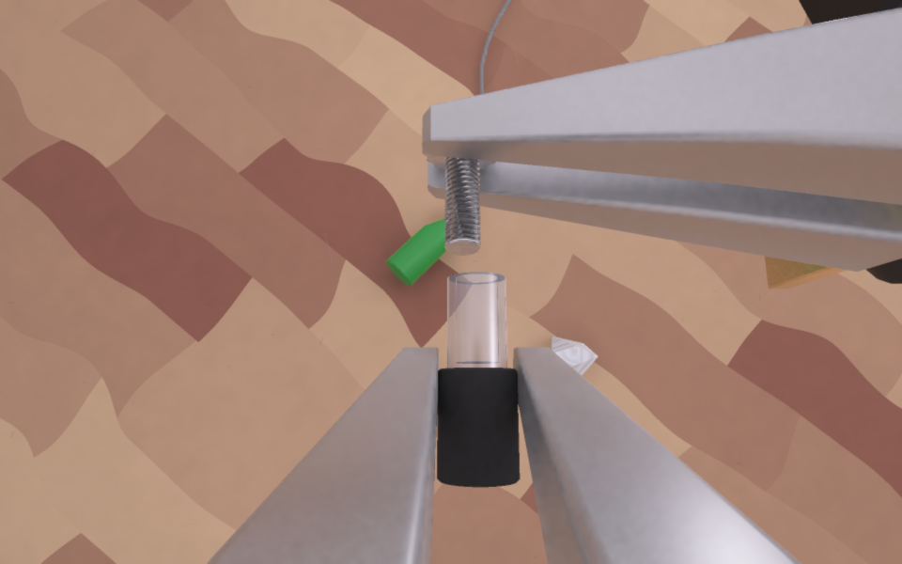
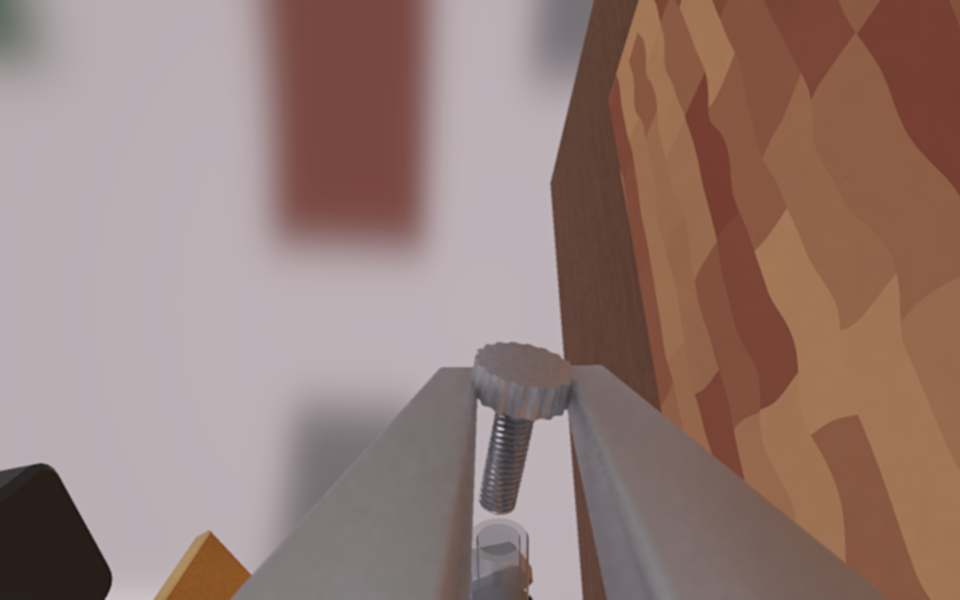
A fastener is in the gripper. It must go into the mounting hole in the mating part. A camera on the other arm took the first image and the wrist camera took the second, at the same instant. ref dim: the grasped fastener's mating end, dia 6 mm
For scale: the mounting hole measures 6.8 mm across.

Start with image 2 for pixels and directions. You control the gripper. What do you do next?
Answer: Tilt the fastener's back end 10° to the left, pivoting on its tip. Move the fastener 2 mm nearer to the camera. Then slide it straight in.
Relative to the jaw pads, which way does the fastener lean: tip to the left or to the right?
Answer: left
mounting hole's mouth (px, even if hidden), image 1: [476, 278]
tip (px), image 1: [462, 248]
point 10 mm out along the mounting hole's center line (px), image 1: [476, 218]
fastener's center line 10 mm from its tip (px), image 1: [462, 195]
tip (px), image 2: [496, 502]
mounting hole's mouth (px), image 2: [498, 538]
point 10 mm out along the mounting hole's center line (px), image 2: [497, 484]
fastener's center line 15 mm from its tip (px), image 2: [514, 418]
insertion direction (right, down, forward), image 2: [0.02, 0.94, 0.33]
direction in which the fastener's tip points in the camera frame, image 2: [-0.16, 0.93, 0.33]
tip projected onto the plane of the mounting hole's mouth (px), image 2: [497, 528]
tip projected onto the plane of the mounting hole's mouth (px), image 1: [462, 278]
